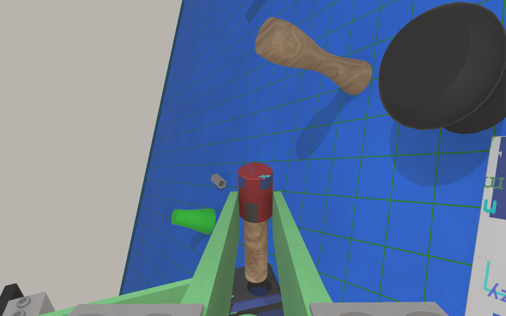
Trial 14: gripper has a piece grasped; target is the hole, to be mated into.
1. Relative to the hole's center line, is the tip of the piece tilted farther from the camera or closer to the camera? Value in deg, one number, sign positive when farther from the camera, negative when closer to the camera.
0

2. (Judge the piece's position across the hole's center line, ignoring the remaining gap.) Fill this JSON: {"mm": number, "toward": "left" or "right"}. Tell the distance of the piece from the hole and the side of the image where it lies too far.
{"mm": 1, "toward": "left"}

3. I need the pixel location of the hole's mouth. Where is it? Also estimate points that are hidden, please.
[259, 286]

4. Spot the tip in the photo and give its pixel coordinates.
[256, 274]

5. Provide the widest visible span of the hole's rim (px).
25 px

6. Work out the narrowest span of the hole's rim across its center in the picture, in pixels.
19 px

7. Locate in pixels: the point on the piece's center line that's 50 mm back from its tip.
[255, 177]

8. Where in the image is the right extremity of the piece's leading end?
[267, 274]

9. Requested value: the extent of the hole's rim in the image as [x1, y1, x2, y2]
[246, 277, 271, 296]

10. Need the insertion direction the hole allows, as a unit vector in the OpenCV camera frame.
[0.01, 0.90, 0.44]

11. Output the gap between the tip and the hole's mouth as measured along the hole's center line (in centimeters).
0.7 cm

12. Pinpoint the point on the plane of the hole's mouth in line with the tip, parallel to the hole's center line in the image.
[256, 285]

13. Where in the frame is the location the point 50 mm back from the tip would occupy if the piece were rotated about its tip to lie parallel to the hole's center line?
[255, 177]

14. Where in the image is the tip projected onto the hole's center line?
[259, 275]
